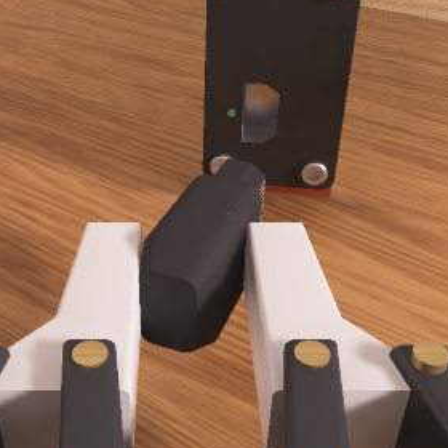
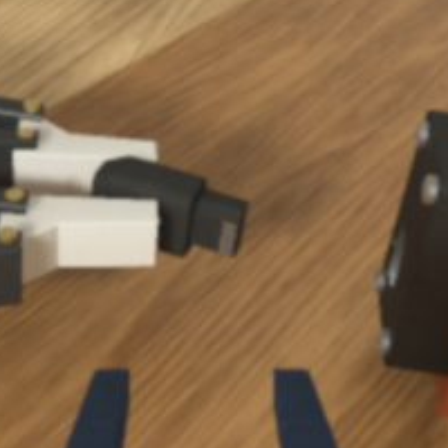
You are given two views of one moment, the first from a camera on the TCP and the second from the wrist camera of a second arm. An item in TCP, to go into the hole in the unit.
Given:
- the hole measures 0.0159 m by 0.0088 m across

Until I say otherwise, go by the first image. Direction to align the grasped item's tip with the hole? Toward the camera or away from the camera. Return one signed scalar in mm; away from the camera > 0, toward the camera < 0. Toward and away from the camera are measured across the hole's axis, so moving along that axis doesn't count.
0.4

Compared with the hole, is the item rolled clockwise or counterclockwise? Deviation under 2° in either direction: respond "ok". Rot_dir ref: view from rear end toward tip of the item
ok

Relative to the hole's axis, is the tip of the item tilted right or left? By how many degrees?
Right, 13°

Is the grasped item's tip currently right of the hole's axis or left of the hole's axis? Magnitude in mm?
Left, 0.7 mm

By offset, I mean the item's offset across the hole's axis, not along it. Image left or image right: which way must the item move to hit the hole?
Image right
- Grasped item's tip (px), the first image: (244, 195)
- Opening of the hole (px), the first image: (260, 114)
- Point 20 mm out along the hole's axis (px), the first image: (255, 150)
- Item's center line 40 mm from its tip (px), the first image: (167, 311)
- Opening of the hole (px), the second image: (396, 259)
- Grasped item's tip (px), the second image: (240, 232)
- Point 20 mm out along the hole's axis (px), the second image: (319, 247)
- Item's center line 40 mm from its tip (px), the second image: (99, 188)
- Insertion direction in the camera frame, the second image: [0.99, 0.15, -0.03]
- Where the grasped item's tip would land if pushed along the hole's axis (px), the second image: (396, 256)
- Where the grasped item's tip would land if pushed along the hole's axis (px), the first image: (257, 112)

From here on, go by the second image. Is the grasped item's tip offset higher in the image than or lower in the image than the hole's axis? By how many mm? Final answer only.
Higher, 0.8 mm

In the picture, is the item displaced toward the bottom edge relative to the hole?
No
